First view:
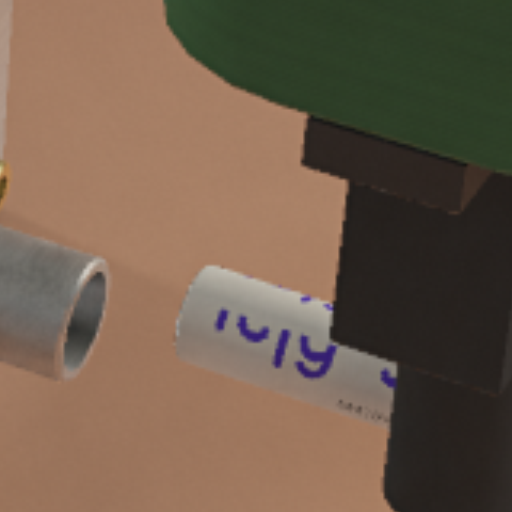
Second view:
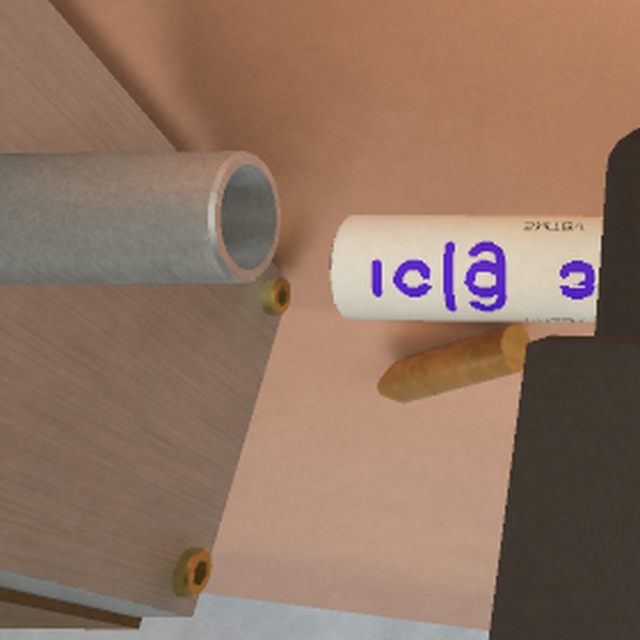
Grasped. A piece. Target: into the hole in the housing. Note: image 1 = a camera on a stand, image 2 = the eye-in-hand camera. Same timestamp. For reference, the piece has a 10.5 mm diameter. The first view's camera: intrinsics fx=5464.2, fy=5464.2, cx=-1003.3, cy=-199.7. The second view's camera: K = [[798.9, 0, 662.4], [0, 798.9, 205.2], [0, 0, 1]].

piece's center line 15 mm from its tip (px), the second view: [499, 268]
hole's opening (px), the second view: [250, 217]
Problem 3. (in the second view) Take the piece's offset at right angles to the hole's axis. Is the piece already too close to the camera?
Yes
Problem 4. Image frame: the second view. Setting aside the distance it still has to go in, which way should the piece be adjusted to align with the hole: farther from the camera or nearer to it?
Farther
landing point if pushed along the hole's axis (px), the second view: [233, 267]
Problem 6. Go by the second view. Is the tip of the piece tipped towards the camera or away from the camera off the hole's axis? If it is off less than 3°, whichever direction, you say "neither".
neither
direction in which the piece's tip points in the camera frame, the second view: [-1.00, -0.01, 0.01]
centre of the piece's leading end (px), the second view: [349, 266]
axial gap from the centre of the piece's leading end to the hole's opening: 11.7 mm
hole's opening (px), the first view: [85, 321]
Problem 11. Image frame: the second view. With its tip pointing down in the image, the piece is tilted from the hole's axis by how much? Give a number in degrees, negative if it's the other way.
-1
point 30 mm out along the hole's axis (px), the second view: [537, 215]
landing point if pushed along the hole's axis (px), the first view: [88, 277]
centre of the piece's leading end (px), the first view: [193, 311]
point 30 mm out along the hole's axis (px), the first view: [357, 410]
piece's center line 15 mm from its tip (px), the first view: [330, 356]
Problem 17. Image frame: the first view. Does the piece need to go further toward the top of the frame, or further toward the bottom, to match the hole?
Further toward the bottom
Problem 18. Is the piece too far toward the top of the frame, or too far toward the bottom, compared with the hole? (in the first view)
Too far toward the top
